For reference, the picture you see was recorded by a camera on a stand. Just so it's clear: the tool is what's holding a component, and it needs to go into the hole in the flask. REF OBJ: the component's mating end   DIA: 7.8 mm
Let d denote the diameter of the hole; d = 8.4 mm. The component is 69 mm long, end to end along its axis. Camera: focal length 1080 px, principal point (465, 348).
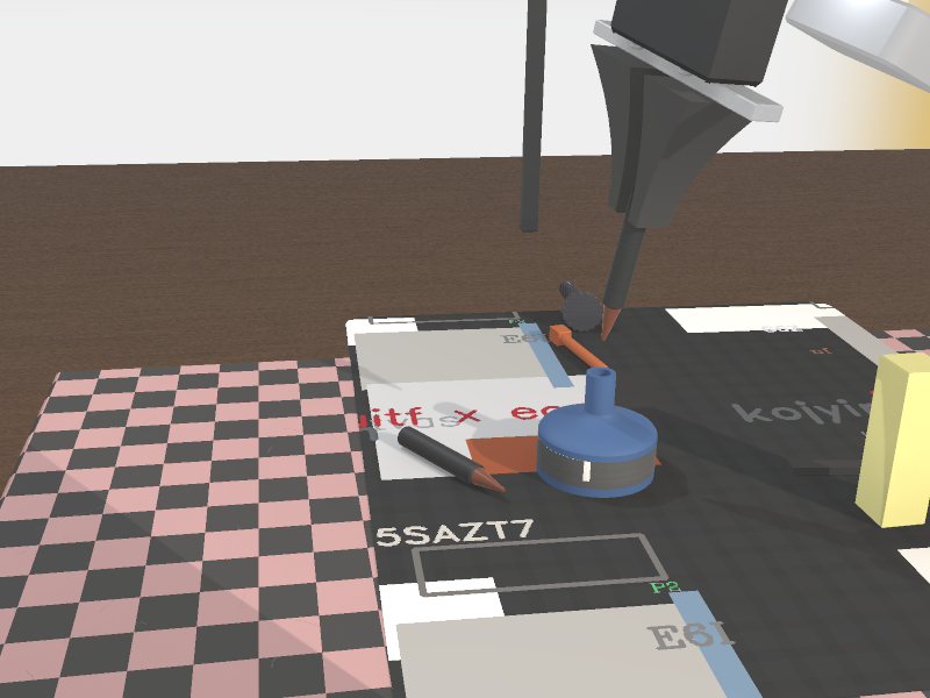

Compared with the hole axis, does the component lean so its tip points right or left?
Left

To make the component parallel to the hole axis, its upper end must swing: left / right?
Left

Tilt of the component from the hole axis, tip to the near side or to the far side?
Far side

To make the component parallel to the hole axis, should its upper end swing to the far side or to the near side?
Far side

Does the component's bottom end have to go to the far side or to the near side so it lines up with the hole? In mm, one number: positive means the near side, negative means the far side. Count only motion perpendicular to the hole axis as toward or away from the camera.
-0.6

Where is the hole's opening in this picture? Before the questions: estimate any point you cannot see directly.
(601, 372)

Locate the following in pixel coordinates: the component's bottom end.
(603, 339)

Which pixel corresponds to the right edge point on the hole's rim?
(610, 373)

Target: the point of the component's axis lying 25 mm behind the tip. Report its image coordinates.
(617, 287)

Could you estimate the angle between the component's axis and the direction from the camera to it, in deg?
65

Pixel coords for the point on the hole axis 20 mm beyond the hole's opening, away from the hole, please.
(604, 329)

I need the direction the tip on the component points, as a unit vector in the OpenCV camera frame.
[-0.18, 0.87, 0.46]

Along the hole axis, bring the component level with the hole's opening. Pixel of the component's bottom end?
(601, 373)

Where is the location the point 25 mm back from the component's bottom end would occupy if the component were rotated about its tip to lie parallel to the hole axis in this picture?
(607, 284)

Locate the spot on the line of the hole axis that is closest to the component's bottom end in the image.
(603, 339)
